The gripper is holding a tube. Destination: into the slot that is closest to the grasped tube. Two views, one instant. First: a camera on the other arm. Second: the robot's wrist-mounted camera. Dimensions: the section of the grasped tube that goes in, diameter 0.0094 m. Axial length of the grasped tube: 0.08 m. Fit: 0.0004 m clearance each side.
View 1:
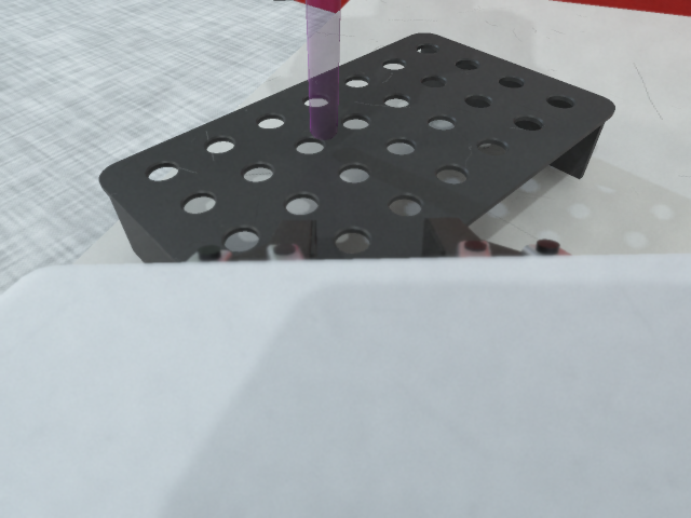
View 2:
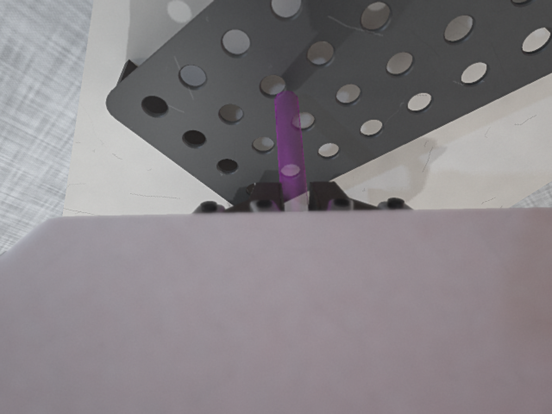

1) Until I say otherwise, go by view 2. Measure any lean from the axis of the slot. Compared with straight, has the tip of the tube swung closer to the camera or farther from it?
closer
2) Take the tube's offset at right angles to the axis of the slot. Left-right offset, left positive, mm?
-5.0 mm
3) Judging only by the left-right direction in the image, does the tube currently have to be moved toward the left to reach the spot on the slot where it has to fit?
Yes
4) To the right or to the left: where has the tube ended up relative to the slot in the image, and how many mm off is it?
To the right, 5.0 mm
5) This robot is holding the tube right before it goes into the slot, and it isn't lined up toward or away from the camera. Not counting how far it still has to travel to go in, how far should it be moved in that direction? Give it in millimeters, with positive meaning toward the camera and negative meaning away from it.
+1.8 mm
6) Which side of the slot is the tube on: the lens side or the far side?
the far side
